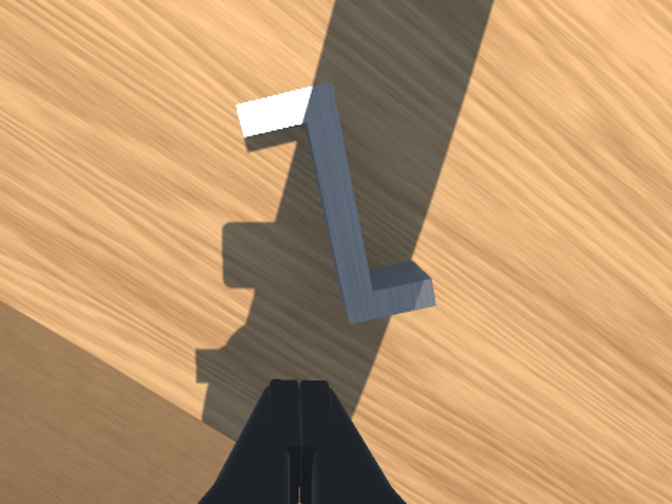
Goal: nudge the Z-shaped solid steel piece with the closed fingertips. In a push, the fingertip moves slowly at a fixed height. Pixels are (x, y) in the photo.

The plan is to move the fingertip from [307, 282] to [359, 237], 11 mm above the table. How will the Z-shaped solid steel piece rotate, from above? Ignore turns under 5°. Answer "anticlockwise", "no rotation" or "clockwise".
anticlockwise
